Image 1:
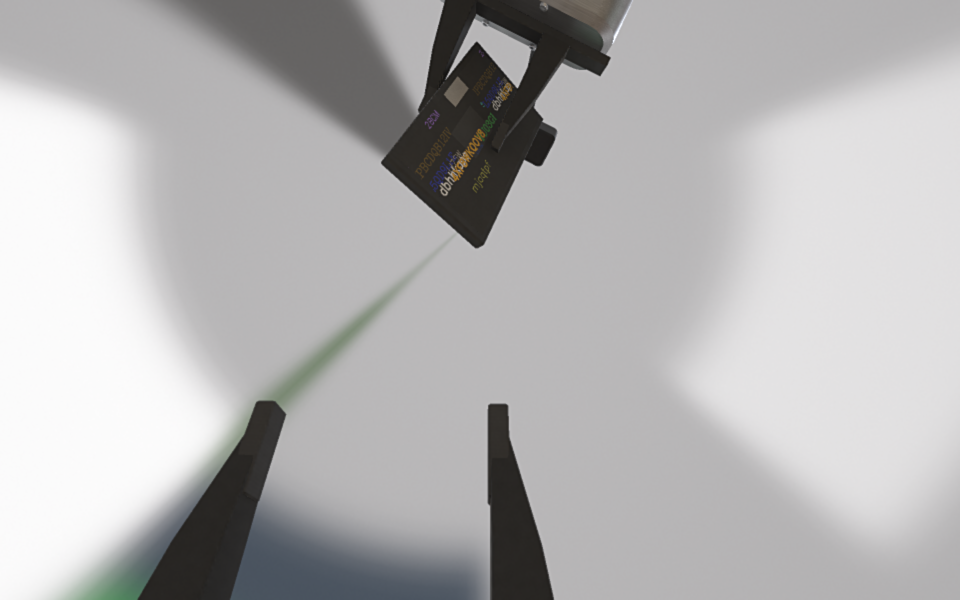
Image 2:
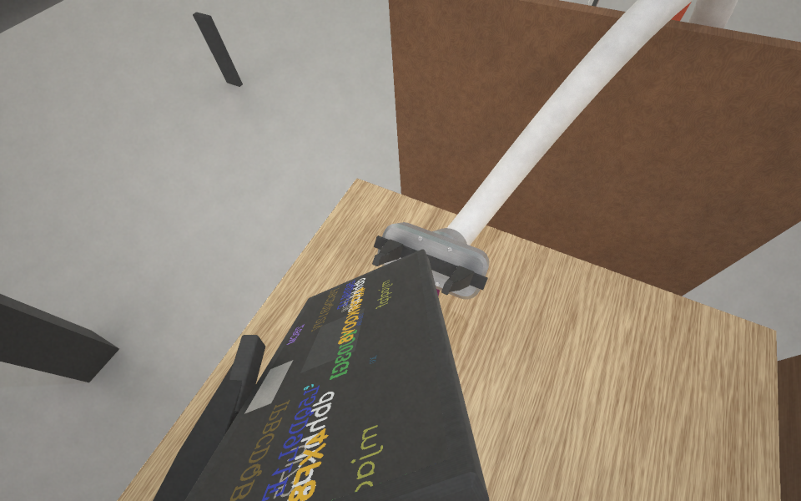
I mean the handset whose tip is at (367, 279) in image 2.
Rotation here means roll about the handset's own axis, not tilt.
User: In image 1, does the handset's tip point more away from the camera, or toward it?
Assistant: toward
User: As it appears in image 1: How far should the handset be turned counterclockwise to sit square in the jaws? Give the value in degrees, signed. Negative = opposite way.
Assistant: 25
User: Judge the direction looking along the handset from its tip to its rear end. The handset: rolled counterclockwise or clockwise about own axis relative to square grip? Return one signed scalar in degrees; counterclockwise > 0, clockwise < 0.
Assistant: -25
